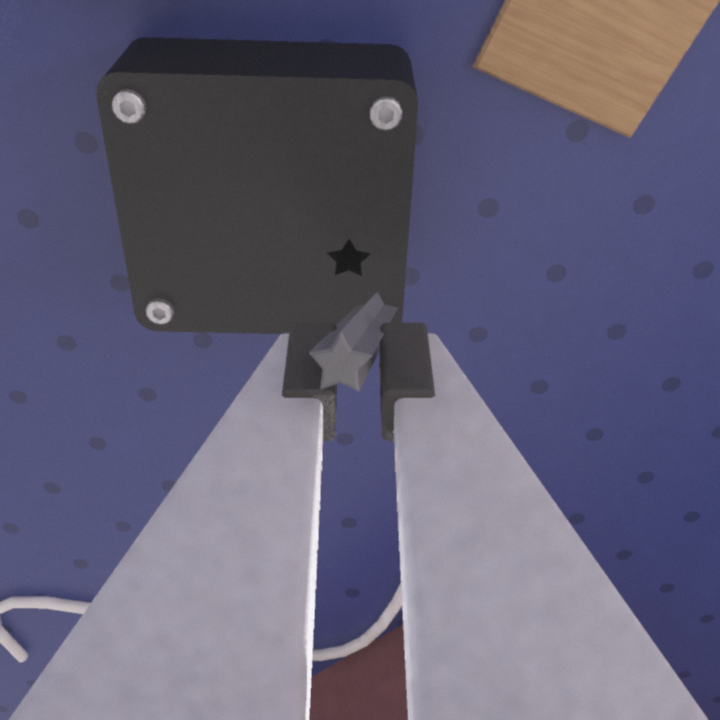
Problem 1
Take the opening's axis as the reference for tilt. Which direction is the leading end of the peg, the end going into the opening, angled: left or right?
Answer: right
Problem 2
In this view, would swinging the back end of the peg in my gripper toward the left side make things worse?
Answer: Yes
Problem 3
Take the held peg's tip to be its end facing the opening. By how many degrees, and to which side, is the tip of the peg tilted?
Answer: 6° to the right
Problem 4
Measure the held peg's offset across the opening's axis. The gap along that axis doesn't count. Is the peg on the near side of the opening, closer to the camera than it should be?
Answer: No
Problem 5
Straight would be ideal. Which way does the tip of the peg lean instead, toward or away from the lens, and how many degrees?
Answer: Away from the lens, 27°
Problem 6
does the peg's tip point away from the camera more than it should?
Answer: yes
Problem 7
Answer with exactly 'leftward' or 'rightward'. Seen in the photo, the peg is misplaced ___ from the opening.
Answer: rightward
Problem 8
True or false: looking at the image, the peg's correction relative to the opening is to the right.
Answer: False
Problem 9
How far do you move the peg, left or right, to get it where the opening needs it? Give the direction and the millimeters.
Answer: 5 mm left
